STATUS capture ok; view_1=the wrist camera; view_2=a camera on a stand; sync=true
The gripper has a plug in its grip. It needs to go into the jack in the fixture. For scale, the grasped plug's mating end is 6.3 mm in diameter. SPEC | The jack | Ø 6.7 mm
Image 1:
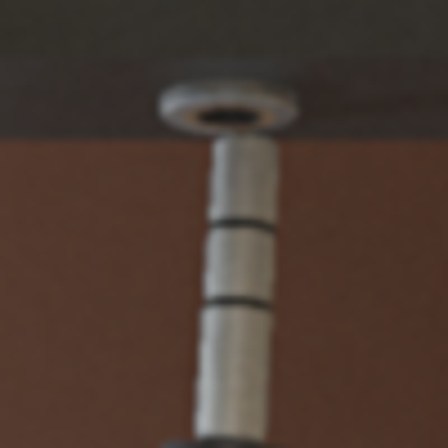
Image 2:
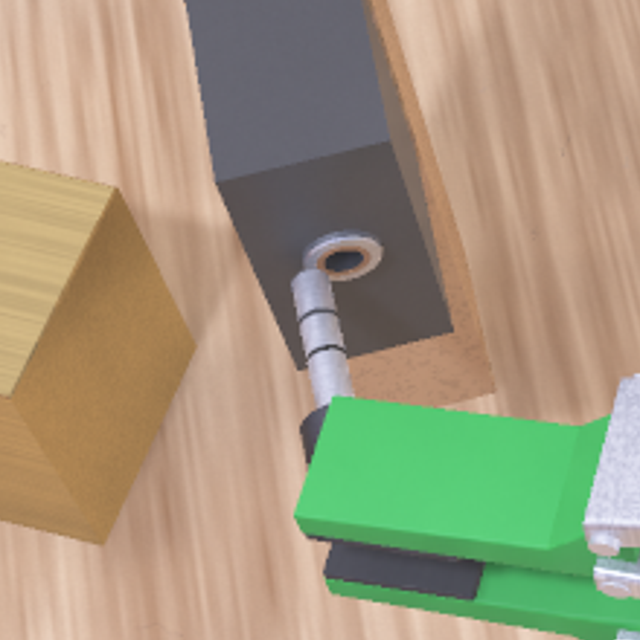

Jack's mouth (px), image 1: x=229, y=116
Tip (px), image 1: x=247, y=137
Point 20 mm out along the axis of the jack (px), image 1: x=229, y=327
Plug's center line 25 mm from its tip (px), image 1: x=233, y=394
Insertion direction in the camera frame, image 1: [0.00, -0.90, 0.43]
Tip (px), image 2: x=309, y=276
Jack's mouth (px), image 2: x=343, y=260
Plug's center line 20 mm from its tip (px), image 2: x=329, y=373
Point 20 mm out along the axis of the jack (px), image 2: x=362, y=361
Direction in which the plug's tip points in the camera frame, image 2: [-0.29, -0.75, 0.59]
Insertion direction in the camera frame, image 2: [-0.27, -0.79, 0.55]
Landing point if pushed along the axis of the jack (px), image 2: x=309, y=275
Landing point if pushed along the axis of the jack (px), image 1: x=247, y=134
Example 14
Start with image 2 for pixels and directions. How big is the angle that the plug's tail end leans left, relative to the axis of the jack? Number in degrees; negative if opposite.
-1
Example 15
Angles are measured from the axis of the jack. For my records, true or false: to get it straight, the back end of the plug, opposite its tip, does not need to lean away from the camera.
False
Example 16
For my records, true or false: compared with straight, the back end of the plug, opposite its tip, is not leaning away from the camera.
True
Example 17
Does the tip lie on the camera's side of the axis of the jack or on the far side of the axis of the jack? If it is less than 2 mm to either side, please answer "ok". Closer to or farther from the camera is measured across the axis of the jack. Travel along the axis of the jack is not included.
Far side
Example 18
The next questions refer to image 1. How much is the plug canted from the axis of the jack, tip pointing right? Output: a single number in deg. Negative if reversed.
3
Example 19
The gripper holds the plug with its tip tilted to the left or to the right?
The tip is tilted to the right.
